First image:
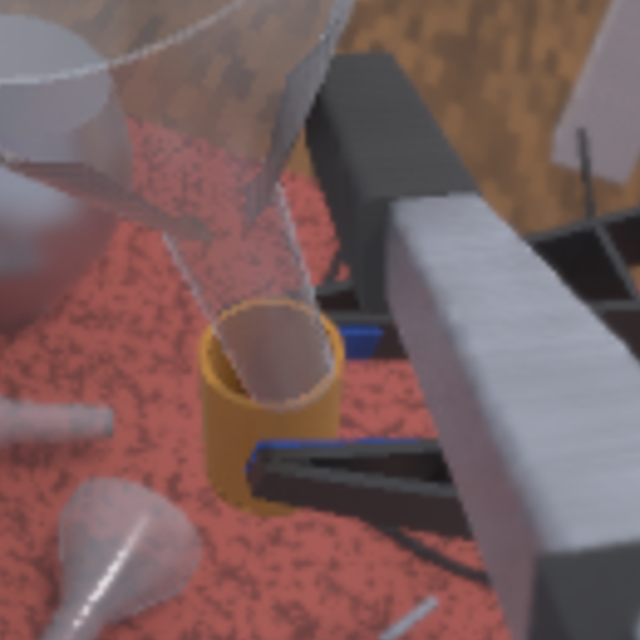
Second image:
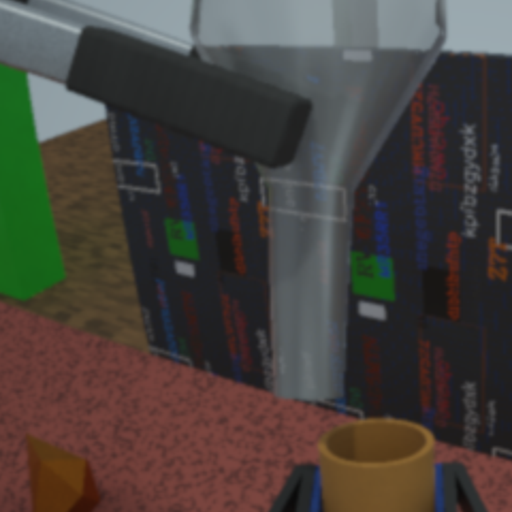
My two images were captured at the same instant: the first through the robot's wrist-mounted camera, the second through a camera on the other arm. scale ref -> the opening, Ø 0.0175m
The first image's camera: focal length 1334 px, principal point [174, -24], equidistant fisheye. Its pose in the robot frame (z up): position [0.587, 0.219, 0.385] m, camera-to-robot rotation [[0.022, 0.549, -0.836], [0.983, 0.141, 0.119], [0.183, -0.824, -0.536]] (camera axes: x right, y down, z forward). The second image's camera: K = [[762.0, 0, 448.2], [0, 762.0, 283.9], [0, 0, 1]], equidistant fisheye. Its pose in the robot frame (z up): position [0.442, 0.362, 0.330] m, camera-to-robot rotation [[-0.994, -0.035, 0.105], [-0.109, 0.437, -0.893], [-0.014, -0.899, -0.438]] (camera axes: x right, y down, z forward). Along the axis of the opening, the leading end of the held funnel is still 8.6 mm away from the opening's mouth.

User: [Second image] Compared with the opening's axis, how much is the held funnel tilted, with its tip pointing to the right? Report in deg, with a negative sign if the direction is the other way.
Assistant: -3
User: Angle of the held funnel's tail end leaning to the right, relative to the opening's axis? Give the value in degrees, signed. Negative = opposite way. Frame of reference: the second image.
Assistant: 3
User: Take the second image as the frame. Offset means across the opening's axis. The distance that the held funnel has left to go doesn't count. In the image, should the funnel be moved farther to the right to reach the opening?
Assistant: Yes
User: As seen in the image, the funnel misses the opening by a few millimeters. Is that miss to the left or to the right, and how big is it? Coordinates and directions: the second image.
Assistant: To the left, 11.0 mm
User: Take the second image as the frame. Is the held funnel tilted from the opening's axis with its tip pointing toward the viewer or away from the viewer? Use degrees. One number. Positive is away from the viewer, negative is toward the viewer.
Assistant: -14
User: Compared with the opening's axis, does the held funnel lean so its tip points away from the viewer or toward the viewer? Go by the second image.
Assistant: Toward
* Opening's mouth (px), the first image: [271, 351]
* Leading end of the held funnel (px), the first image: [290, 374]
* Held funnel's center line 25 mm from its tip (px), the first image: [237, 249]
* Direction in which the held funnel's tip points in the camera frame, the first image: [0.30, 0.78, 0.56]
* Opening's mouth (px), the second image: [376, 441]
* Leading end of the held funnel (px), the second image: [308, 395]
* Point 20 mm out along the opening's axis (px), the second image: [371, 330]
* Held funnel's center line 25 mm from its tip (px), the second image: [309, 248]
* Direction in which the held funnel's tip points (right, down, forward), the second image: [-0.01, 1.00, -0.04]
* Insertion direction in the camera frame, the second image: [0.01, 0.98, 0.22]
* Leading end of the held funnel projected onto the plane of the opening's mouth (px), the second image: [312, 441]
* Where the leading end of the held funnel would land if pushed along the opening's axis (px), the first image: [289, 414]
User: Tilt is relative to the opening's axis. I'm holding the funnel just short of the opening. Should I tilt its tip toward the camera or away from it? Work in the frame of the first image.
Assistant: Toward the camera.
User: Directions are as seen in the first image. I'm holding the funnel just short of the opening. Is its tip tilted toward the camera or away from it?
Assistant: Away from the camera.
